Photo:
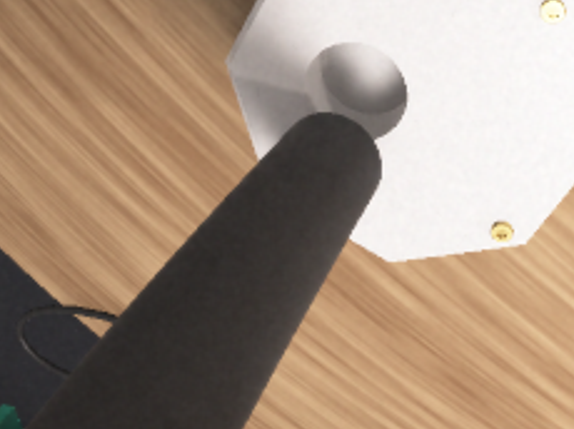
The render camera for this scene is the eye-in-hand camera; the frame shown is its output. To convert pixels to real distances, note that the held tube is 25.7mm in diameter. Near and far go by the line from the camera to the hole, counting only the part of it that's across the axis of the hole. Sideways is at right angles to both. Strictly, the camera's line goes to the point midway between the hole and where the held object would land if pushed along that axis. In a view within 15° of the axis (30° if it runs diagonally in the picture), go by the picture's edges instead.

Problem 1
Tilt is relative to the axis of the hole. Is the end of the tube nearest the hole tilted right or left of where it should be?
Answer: right
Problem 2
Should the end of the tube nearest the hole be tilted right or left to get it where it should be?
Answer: left
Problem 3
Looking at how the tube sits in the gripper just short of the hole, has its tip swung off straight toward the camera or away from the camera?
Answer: Its tip has swung 2° away from the camera.
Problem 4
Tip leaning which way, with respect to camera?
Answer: Away from the camera.
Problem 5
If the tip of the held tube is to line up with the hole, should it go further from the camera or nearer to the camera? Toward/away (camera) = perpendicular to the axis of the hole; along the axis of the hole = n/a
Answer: nearer
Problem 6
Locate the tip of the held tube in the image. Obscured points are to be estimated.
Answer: (331, 162)
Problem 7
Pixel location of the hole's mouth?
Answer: (354, 92)
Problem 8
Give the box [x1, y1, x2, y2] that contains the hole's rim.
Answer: [303, 42, 407, 141]
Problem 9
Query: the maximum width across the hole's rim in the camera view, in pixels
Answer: 107 px
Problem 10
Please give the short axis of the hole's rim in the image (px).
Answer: 95 px
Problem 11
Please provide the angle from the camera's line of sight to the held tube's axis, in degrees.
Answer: 30 degrees
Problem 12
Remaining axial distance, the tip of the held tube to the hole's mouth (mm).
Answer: 7 mm
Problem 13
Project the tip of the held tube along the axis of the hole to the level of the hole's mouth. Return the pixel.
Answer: (338, 148)
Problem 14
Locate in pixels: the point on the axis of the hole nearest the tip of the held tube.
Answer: (348, 105)
